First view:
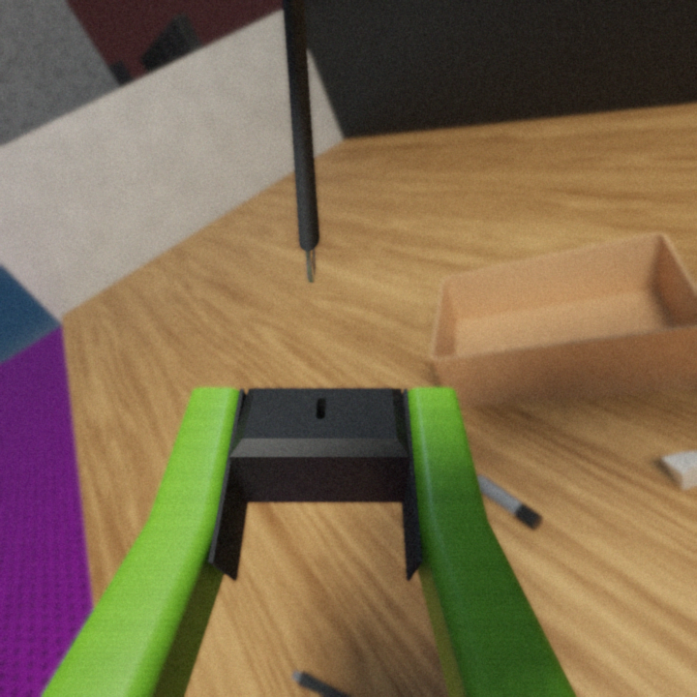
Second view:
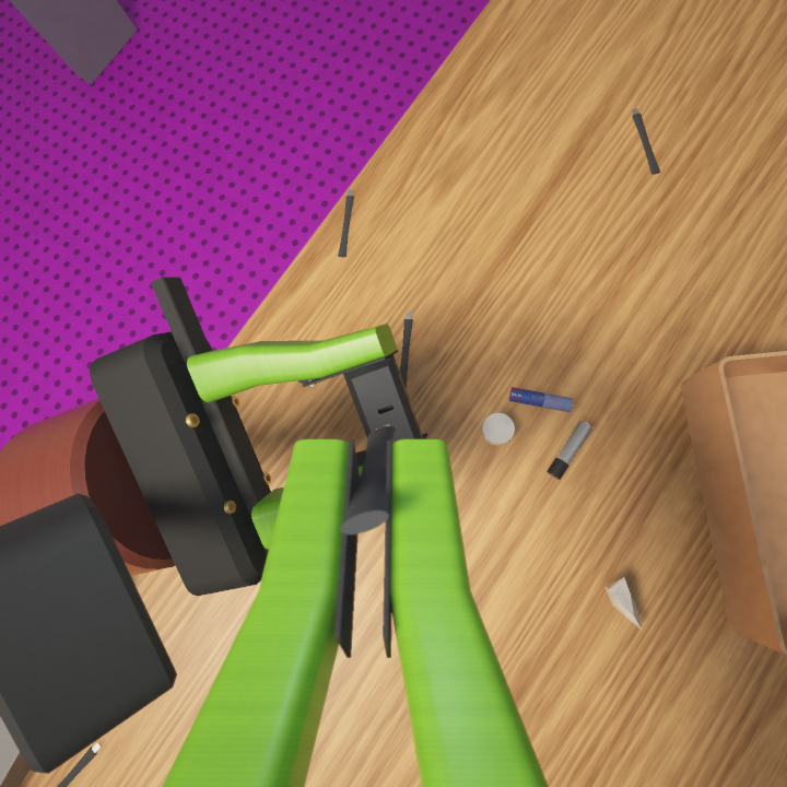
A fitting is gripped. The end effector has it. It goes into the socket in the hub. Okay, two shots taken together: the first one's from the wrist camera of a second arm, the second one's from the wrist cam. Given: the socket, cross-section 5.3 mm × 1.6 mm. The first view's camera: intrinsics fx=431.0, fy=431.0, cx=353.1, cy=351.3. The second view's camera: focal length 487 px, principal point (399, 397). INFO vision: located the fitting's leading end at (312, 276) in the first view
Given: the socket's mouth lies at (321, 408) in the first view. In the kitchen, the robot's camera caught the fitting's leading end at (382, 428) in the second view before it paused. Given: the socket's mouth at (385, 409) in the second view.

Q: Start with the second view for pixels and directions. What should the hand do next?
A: It's lined up and straight, so push it straight in.

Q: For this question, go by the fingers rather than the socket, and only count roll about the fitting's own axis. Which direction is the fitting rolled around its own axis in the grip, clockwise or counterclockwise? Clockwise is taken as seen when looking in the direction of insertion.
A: Counterclockwise
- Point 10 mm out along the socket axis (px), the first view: (318, 366)
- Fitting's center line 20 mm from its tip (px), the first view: (301, 120)
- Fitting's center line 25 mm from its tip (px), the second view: (377, 453)
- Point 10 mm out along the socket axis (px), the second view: (384, 415)
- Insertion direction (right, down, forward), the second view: [0.01, -0.16, 0.99]
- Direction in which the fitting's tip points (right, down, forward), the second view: [0.01, -0.16, 0.99]
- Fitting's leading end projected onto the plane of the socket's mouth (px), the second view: (386, 409)
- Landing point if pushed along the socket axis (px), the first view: (321, 407)
